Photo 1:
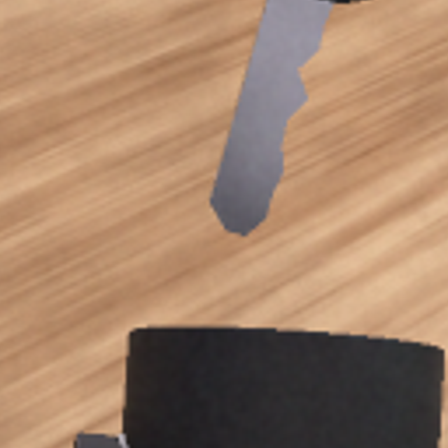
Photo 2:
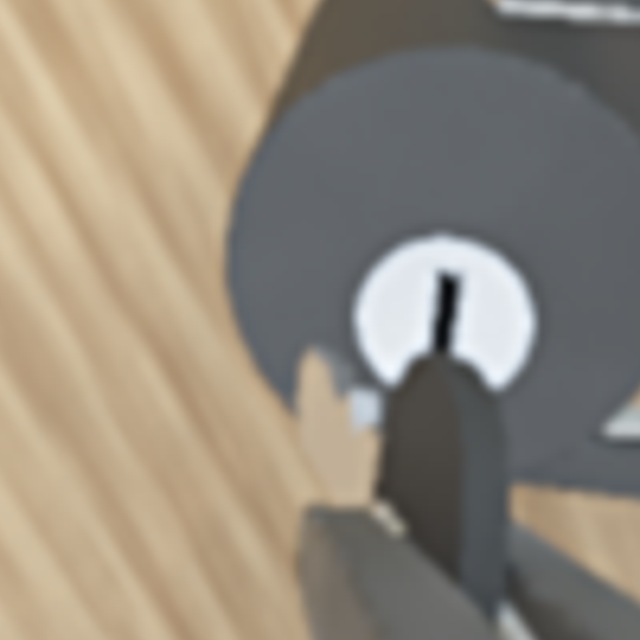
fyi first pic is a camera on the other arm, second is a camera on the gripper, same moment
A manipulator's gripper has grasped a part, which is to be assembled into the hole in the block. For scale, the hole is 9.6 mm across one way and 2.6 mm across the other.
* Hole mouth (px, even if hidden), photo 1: (250, 338)
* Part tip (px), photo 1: (234, 232)
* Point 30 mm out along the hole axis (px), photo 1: (262, 101)
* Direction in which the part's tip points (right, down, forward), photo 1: [-0.26, 0.94, 0.21]
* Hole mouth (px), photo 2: (444, 321)
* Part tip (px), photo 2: (311, 381)
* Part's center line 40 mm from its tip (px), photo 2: (411, 534)
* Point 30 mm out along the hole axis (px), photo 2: (415, 473)
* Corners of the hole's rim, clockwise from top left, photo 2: (436, 268), (465, 272), (452, 374), (423, 369)
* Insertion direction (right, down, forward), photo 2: [0.27, -0.38, 0.88]
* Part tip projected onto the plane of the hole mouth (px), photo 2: (331, 314)
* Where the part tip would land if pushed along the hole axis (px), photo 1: (227, 342)

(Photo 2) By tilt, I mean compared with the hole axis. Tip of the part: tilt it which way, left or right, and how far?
14° to the right

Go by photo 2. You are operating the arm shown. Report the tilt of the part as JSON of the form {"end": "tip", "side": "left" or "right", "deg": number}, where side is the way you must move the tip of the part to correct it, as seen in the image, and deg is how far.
{"end": "tip", "side": "right", "deg": 14}

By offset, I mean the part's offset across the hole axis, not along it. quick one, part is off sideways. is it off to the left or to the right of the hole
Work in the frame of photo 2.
to the left

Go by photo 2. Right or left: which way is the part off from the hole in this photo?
It's off to the left.

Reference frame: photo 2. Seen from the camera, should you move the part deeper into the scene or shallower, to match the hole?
Shallower

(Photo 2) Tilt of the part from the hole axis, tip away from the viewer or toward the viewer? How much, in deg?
Away, 12°

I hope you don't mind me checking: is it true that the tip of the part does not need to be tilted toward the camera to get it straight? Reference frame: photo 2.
No
